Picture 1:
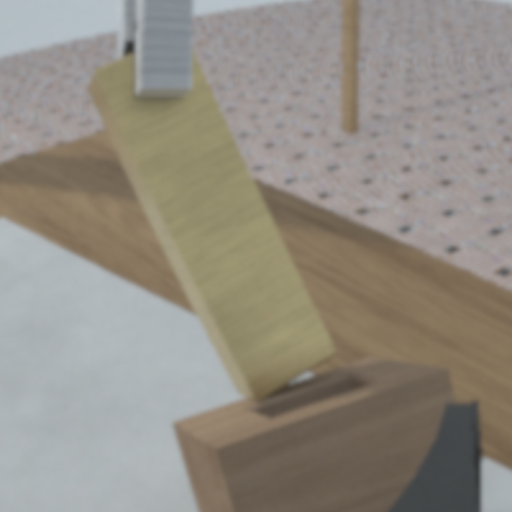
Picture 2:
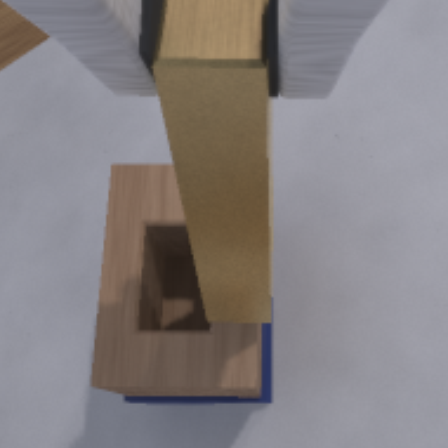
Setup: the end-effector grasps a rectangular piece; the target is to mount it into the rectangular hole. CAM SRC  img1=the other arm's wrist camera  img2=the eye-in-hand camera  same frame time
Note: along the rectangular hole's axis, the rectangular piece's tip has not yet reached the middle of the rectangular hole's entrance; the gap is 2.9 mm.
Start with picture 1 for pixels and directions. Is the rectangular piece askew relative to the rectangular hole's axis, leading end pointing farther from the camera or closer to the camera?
farther
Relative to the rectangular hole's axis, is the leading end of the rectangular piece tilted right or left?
right
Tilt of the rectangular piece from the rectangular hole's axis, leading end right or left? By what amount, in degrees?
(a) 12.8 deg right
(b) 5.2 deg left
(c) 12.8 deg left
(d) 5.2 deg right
a
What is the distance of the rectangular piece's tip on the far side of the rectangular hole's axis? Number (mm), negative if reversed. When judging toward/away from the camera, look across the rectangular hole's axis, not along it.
17
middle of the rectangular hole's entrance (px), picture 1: (312,394)
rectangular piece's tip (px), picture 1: (288,375)
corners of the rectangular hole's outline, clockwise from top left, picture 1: (248,407), (346,374), (378,380), (273,416)
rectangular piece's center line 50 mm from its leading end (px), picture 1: (202,204)
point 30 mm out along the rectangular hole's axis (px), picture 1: (283,274)
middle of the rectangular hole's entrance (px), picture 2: (176,275)
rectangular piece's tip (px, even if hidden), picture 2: (241,277)
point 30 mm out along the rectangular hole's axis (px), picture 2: (156,246)
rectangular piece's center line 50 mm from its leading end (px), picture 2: (231,164)
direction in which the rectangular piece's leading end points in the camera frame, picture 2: [0.01, 0.57, 0.82]
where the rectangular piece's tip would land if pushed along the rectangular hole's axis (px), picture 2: (242,279)
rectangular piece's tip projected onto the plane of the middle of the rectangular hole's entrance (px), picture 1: (290,386)
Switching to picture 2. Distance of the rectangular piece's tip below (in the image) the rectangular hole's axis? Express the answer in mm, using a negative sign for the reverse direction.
1
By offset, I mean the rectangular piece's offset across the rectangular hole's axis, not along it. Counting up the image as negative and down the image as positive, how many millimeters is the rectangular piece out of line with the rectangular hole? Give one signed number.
+1 mm
